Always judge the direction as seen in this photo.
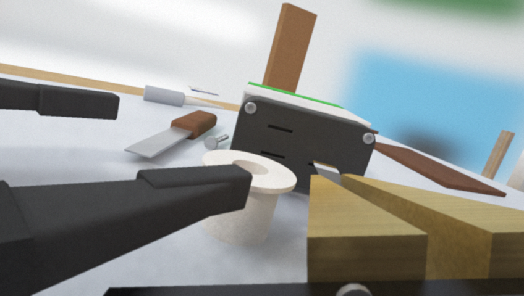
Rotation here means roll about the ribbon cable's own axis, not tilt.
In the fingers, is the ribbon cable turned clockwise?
yes
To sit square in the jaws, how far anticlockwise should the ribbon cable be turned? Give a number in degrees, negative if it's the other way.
17.5
